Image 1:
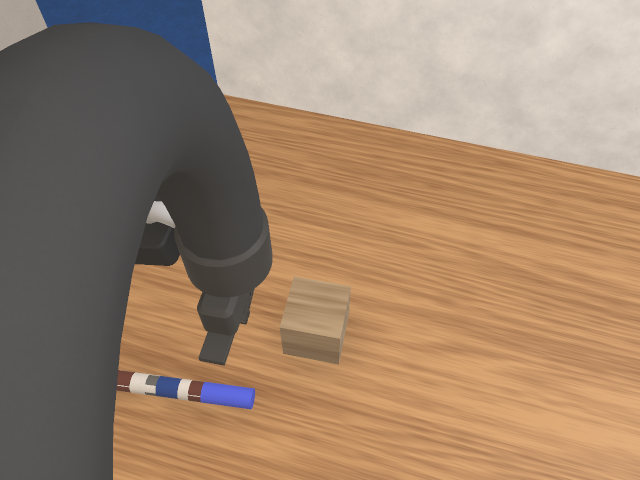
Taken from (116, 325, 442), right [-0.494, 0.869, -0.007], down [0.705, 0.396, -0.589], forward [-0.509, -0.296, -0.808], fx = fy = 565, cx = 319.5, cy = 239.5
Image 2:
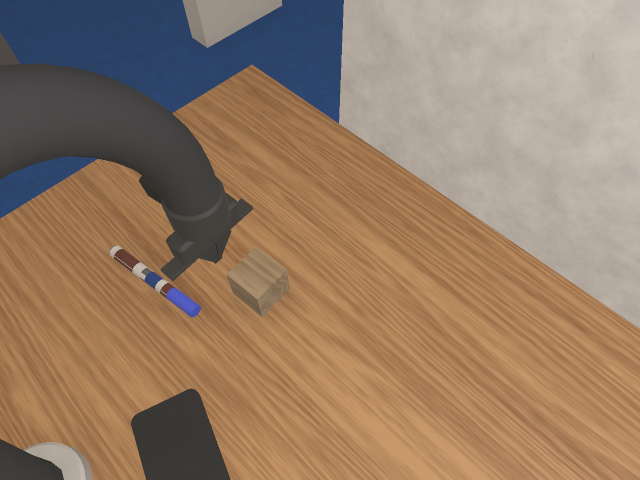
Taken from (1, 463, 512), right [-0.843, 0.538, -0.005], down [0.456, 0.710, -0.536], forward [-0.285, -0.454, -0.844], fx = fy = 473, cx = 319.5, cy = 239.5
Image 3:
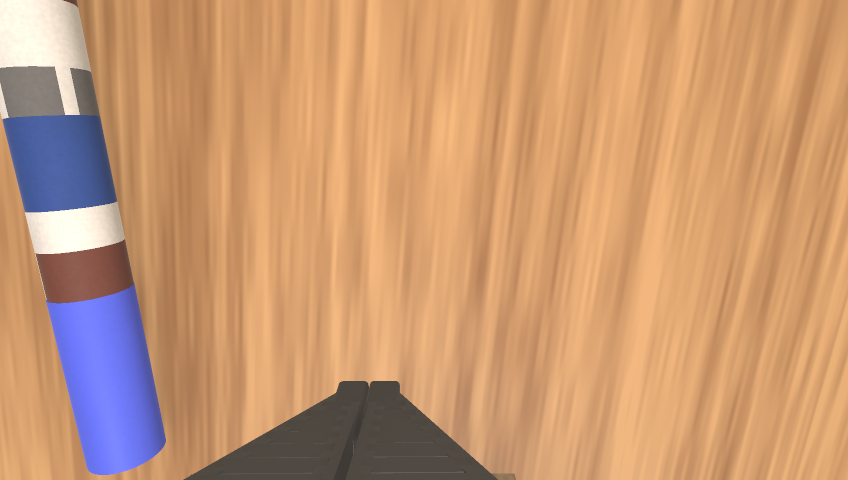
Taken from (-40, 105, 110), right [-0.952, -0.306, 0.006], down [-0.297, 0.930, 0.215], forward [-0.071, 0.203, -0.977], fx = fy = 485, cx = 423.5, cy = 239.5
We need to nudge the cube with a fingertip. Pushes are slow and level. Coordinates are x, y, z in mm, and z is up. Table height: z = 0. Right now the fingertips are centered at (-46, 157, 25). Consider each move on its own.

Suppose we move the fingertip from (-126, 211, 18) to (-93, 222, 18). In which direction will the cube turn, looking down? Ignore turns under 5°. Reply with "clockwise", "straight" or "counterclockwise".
clockwise

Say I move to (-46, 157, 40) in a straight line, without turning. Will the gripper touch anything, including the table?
No.

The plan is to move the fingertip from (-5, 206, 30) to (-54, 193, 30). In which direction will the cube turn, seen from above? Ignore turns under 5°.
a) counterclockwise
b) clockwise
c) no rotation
b

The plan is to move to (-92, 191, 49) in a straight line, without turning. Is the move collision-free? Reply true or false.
false

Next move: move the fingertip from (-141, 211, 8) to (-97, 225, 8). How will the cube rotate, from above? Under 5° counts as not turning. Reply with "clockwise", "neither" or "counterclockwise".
clockwise

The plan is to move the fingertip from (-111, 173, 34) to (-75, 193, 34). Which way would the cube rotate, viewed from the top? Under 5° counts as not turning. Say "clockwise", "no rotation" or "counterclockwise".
counterclockwise

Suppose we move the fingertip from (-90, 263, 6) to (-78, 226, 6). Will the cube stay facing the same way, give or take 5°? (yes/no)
yes

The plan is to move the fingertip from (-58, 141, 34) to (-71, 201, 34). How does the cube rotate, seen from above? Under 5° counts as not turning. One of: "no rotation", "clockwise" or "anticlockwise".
no rotation

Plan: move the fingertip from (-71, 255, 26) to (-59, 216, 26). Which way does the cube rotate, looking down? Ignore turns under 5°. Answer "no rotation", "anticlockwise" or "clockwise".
clockwise

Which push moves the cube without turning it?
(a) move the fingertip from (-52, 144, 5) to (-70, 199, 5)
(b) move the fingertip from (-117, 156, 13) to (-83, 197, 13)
(a)

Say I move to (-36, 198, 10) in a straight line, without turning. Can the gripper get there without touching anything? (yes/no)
no
